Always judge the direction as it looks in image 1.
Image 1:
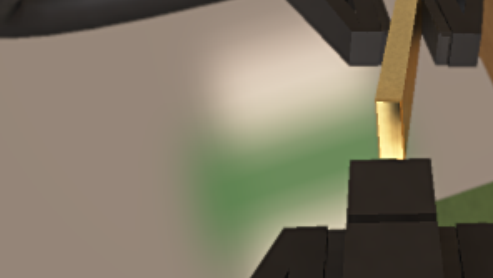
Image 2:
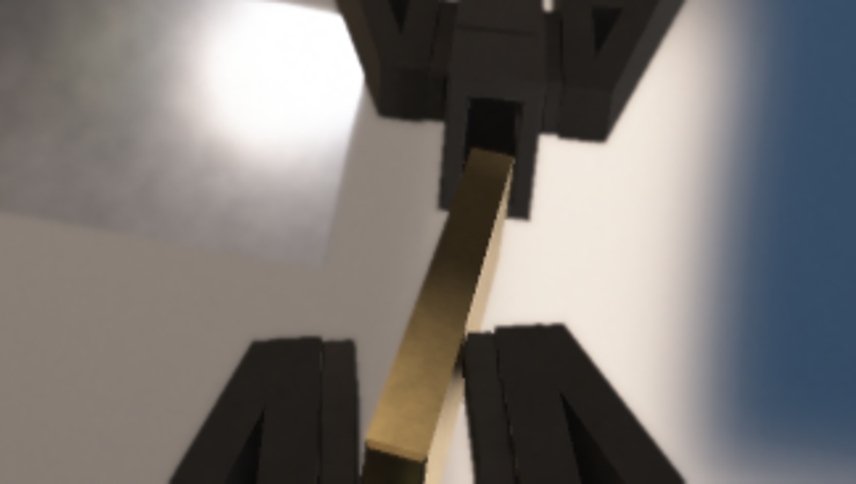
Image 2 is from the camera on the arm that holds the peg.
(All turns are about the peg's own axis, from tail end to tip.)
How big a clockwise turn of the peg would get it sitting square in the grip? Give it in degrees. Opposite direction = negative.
9
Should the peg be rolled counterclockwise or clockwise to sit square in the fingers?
clockwise
